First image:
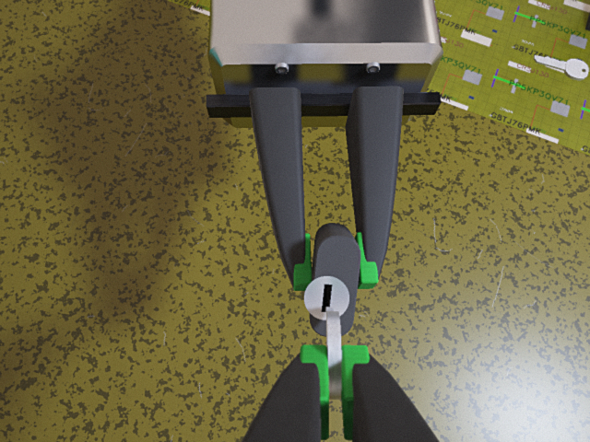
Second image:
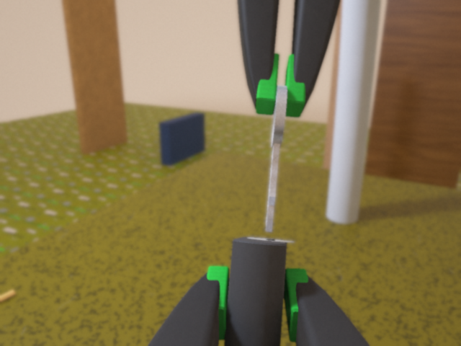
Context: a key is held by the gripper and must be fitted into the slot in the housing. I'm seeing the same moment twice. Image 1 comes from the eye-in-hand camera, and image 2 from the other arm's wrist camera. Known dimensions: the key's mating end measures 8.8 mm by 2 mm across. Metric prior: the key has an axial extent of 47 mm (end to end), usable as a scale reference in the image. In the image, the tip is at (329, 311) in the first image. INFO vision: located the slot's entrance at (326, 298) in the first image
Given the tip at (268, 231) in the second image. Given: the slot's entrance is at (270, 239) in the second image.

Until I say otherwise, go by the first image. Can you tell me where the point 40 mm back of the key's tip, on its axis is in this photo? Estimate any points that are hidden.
(333, 358)
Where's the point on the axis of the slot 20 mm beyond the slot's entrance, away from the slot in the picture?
(329, 318)
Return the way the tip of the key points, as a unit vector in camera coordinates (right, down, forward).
[0.02, -0.08, 1.00]
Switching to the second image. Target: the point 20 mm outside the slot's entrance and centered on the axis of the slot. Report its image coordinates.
(275, 175)
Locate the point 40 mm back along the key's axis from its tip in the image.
(279, 109)
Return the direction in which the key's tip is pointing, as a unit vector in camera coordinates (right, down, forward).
[-0.10, 0.99, -0.10]
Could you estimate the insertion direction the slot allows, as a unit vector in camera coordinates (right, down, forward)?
[-0.08, 0.99, -0.14]
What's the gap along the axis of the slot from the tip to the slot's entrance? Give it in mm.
2.4 mm
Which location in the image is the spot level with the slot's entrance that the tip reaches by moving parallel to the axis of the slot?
(268, 239)
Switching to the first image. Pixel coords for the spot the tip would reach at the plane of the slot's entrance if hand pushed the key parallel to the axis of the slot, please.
(328, 308)
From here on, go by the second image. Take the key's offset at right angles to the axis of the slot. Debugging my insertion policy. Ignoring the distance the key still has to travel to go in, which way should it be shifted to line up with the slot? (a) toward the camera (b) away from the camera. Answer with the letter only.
a
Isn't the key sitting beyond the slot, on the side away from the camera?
Yes
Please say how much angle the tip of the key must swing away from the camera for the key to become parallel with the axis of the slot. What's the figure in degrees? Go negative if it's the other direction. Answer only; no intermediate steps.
-2
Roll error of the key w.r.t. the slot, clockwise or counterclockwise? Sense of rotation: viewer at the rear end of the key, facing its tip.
counterclockwise
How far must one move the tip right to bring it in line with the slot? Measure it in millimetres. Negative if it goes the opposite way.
0.8
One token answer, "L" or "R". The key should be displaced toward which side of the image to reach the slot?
R
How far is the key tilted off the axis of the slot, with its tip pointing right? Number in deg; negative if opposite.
-1
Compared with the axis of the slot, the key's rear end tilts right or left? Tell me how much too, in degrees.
right, 1 deg
